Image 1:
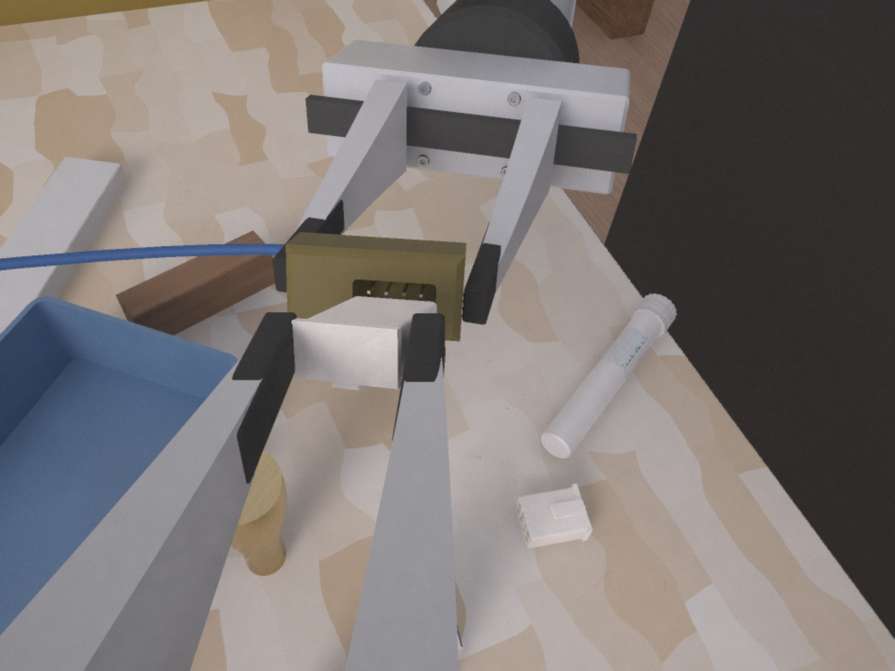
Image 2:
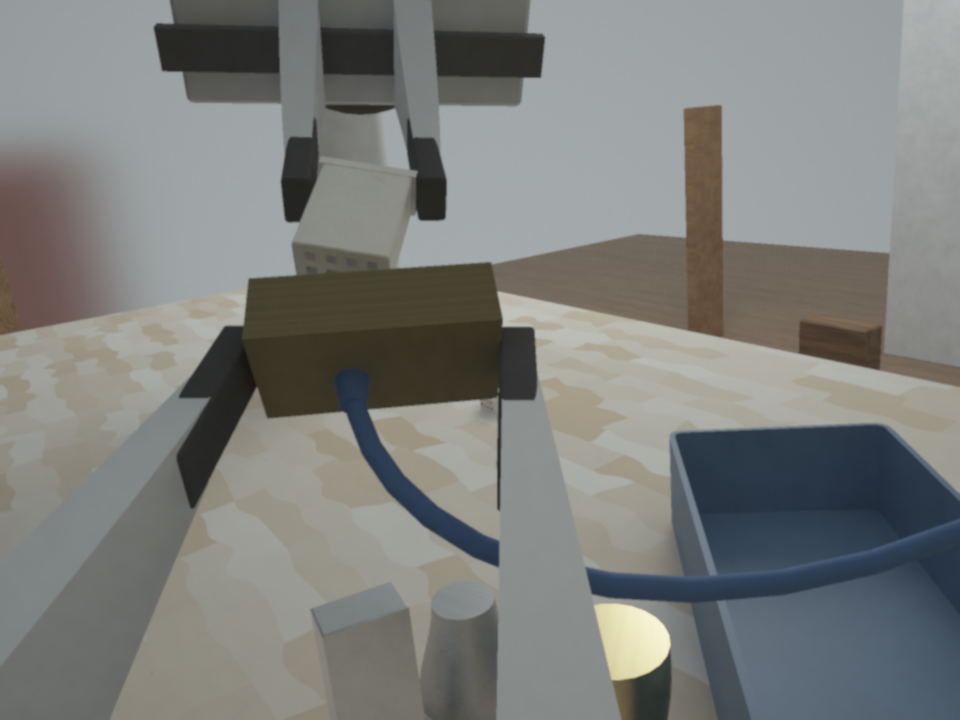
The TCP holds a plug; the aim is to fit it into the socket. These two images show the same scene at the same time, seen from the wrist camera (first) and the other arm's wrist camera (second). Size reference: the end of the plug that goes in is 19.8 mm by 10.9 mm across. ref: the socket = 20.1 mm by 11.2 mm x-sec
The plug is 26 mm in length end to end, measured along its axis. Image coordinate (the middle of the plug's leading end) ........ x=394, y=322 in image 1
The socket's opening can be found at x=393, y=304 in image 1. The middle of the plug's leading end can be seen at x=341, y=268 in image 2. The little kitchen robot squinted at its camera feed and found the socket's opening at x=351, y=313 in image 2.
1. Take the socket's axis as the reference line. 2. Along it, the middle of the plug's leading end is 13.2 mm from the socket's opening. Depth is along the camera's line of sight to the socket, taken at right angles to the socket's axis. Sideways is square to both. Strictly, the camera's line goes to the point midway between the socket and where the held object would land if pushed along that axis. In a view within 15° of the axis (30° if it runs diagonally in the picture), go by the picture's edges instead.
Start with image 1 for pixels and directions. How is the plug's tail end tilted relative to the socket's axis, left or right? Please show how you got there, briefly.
Leading end at x=394, y=322
20 mm back along its center line: x=358, y=345
If it were straight, that would be at x=383, y=355
The difference has a component of 27.2 px left
At about 5.14 px/mm, that's 27.2 / 5.14 = 5.3 mm
Its tail end leans asin(5.3 / 20) = 15° that way, so its leading end points right
Final answer: left

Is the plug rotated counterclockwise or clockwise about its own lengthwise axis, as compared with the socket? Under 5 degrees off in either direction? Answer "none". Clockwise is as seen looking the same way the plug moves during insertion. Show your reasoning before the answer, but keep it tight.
Across its leading end, its midline runs from x=394, y=298 to x=395, y=346
Matched to the socket, that would run from x=396, y=298 to x=393, y=346
So it's rolled about 3° counterclockwise
Final answer: none

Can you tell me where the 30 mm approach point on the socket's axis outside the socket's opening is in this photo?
x=377, y=348

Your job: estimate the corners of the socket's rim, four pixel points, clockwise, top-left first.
x=352, y=278, x=436, y=284, x=434, y=328, x=351, y=323

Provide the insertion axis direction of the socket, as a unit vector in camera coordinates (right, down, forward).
[0.03, -0.32, 0.95]

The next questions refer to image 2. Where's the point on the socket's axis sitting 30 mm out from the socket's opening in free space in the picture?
x=348, y=215

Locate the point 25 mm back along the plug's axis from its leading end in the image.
x=368, y=187

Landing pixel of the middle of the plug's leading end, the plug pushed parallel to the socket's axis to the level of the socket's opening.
x=342, y=314

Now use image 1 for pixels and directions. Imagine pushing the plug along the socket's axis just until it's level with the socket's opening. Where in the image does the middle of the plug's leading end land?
x=400, y=305

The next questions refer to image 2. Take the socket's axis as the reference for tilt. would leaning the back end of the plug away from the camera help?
yes

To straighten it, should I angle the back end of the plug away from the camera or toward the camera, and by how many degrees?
Away from the camera, 5 degrees
